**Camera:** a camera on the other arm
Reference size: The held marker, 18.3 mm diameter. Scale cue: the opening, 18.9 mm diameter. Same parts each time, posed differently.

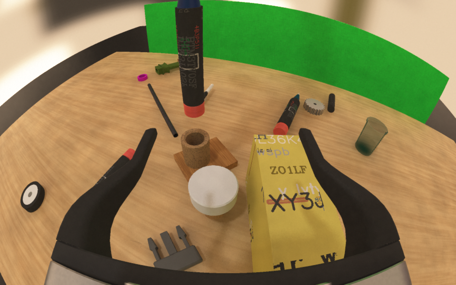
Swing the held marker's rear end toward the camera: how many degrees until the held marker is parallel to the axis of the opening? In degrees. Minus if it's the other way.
-4
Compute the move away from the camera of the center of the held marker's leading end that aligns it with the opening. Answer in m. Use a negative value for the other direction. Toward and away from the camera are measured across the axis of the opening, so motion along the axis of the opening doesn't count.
-0.0037
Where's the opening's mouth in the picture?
(194, 137)

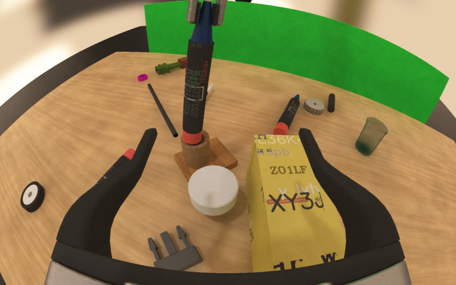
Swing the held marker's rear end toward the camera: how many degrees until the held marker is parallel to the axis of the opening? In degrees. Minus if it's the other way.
1
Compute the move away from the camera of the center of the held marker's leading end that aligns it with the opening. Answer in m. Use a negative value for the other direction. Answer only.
0.0038
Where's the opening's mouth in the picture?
(194, 137)

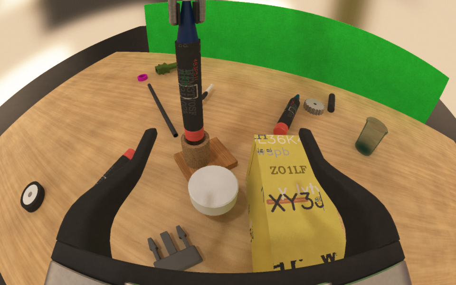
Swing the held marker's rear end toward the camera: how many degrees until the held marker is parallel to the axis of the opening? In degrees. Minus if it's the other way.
0
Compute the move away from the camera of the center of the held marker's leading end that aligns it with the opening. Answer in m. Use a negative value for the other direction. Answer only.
0.0000
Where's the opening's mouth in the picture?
(194, 137)

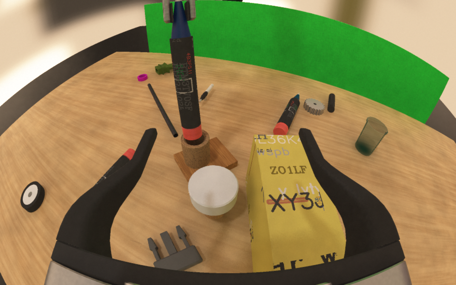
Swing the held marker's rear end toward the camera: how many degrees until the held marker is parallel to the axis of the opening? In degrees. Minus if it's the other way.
9
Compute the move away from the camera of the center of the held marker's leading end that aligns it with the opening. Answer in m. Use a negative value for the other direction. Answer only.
0.0006
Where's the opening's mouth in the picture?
(194, 137)

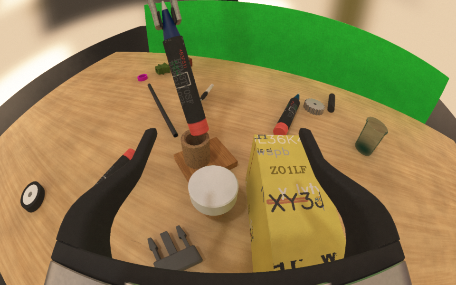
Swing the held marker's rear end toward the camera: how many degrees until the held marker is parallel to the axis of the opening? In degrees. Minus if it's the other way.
22
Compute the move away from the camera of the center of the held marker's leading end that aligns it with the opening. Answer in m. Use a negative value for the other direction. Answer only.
-0.0010
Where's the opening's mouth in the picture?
(194, 137)

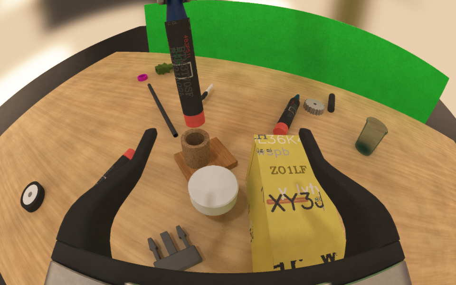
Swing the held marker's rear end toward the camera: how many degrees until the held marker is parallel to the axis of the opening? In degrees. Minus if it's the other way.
5
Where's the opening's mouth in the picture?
(194, 137)

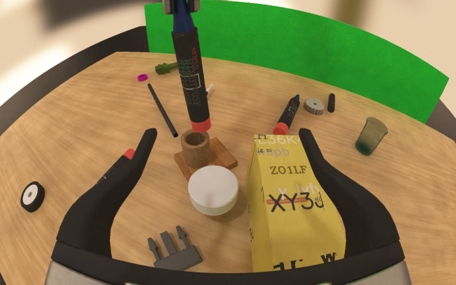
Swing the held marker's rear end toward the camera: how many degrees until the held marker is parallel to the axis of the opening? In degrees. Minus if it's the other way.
-1
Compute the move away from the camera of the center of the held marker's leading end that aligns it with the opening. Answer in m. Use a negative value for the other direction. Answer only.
-0.0018
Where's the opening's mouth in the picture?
(194, 137)

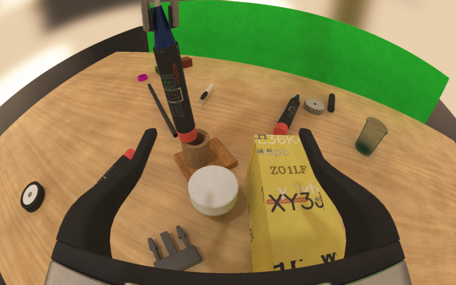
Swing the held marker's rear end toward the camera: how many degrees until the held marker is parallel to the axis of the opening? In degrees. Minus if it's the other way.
-1
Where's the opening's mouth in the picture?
(194, 137)
